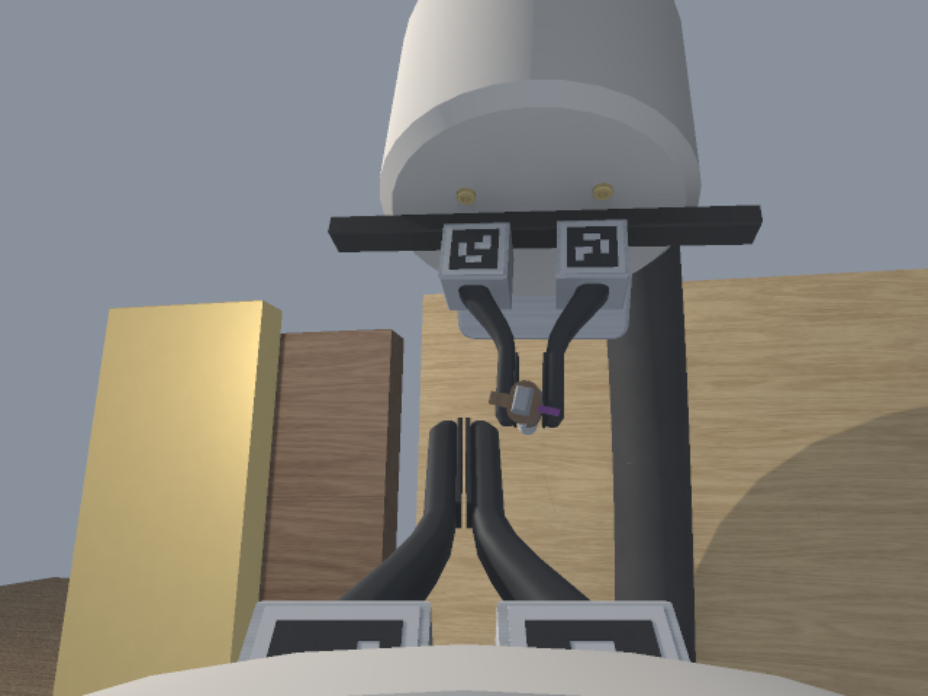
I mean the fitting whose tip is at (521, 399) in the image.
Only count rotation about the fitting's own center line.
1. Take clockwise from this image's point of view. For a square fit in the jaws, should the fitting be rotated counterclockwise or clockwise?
counterclockwise
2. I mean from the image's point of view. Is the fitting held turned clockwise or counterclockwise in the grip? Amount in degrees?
11° clockwise
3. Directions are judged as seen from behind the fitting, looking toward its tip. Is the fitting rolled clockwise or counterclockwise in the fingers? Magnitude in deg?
11° counterclockwise
